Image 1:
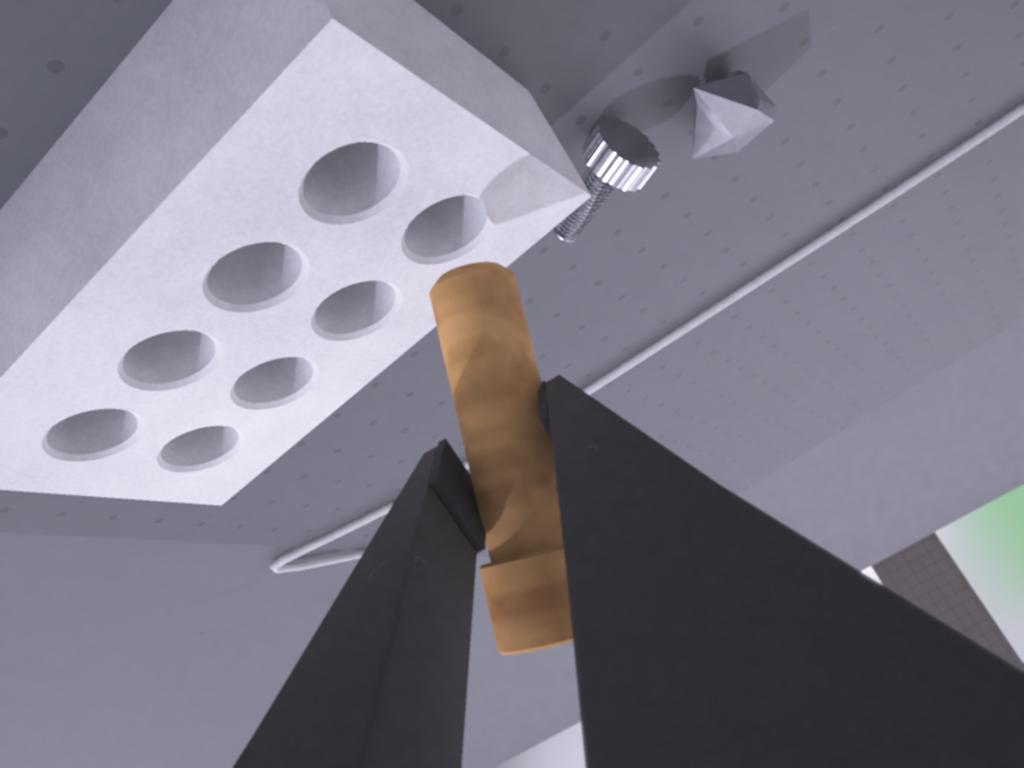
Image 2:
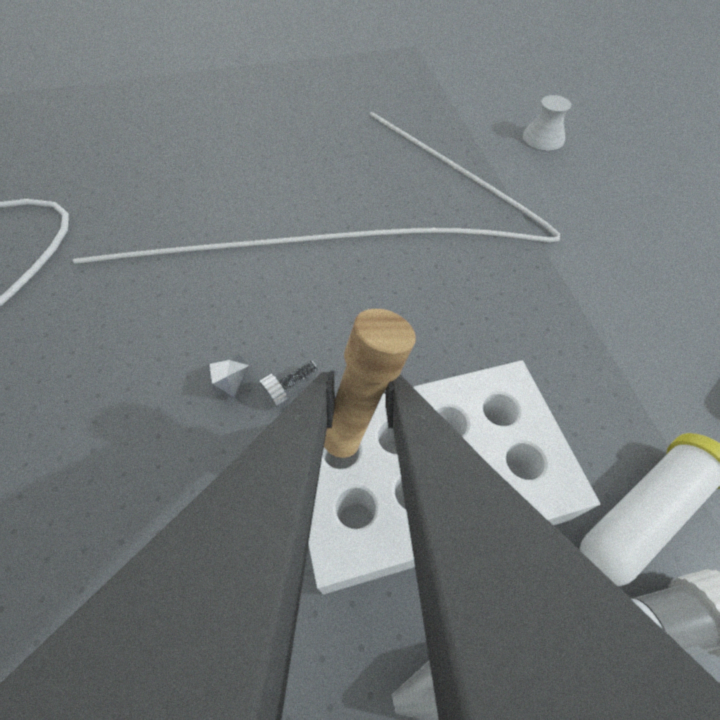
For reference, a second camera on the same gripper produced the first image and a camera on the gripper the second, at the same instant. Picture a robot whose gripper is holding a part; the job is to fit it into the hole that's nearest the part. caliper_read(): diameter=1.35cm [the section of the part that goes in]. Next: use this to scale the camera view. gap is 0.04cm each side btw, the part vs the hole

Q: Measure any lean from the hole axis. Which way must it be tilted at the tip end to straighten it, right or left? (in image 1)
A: left

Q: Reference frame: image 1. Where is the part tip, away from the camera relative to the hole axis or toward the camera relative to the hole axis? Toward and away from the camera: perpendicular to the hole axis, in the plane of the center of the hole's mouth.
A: toward

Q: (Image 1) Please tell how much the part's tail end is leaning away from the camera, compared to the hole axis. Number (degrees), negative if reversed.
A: 15
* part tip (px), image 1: (469,274)
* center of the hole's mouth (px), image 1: (448,231)
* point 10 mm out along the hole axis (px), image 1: (472,279)
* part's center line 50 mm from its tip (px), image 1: (547,599)
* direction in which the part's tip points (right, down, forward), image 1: [-0.23, -0.96, 0.18]
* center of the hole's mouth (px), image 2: (340,449)
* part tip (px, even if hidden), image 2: (339,443)
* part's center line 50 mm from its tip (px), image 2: (379,344)
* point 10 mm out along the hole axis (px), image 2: (339,440)
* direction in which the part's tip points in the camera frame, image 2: [-0.25, 0.68, 0.69]
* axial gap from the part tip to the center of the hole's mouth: 10 mm
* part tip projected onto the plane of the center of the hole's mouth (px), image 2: (340,452)
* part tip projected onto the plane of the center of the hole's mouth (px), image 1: (446,227)
